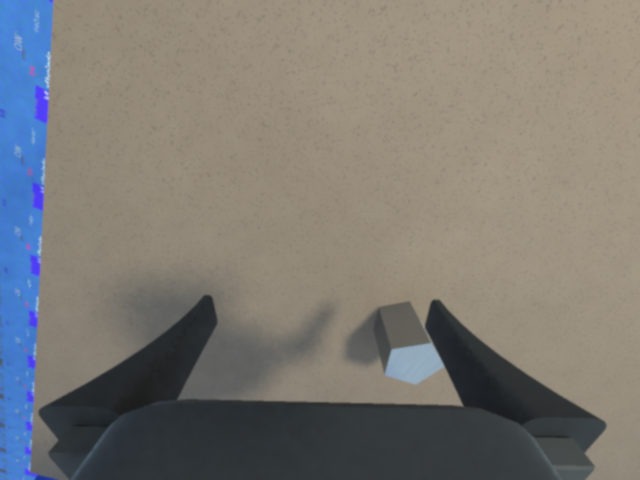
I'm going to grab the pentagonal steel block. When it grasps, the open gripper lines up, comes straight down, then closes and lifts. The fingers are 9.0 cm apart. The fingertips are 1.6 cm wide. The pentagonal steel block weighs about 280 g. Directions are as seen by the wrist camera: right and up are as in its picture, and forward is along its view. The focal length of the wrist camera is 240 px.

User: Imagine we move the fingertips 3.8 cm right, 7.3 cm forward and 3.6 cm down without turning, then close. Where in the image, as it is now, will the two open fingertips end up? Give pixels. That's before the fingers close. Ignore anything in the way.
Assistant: (310, 330) and (434, 332)

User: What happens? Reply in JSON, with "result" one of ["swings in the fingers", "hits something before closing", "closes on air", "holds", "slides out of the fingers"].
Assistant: {"result": "holds"}

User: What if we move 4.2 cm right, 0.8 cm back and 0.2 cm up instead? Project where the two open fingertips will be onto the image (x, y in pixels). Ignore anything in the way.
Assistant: (313, 309) and (545, 314)

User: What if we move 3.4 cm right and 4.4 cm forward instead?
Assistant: (303, 288) and (451, 290)

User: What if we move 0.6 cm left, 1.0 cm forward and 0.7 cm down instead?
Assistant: (210, 318) and (404, 322)

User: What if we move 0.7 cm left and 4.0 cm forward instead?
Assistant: (232, 289) and (385, 292)
